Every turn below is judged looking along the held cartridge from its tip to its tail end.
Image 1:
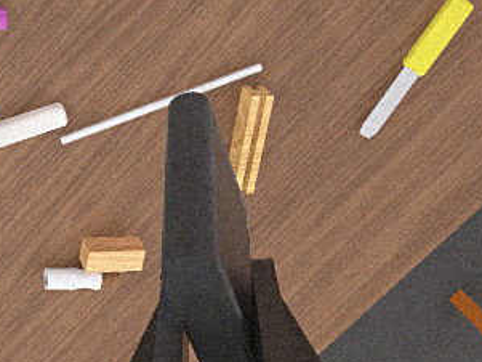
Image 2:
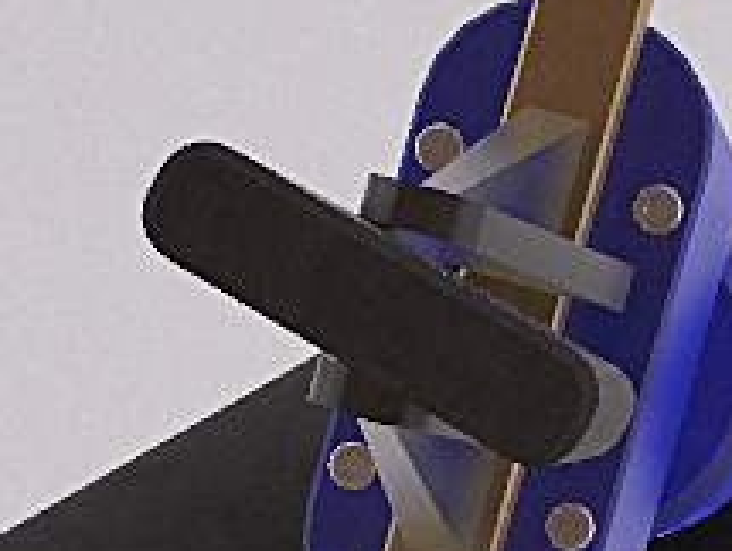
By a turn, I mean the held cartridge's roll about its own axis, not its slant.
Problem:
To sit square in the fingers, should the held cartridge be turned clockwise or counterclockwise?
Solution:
counterclockwise
